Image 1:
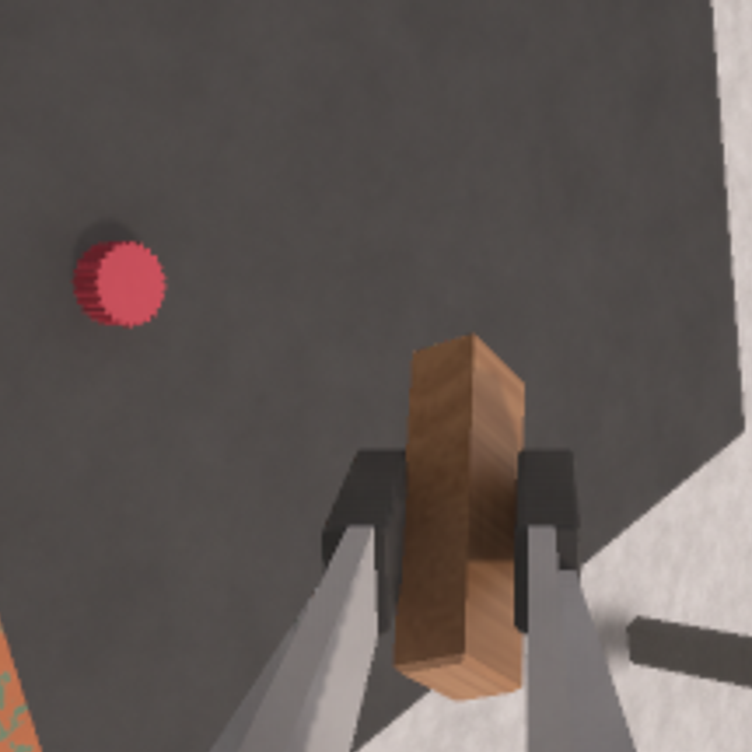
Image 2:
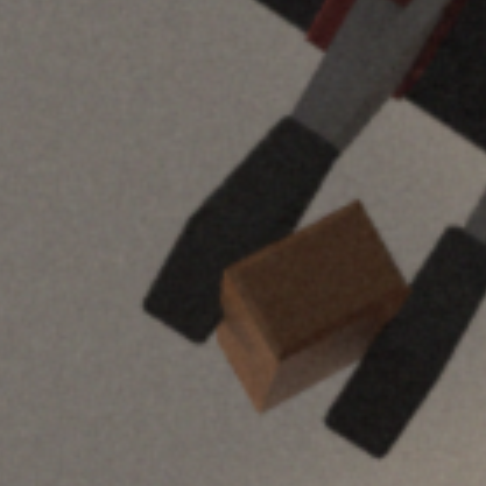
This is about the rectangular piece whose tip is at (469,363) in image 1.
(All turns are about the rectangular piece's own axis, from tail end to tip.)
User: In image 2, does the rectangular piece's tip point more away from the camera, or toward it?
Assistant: toward
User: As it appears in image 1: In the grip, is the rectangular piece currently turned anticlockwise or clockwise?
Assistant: anticlockwise
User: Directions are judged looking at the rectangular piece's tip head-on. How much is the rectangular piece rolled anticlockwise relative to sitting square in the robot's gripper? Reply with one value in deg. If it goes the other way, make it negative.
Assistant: -27.9
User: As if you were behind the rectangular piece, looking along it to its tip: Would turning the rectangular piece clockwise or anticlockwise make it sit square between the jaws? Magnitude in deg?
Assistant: 27.9° clockwise
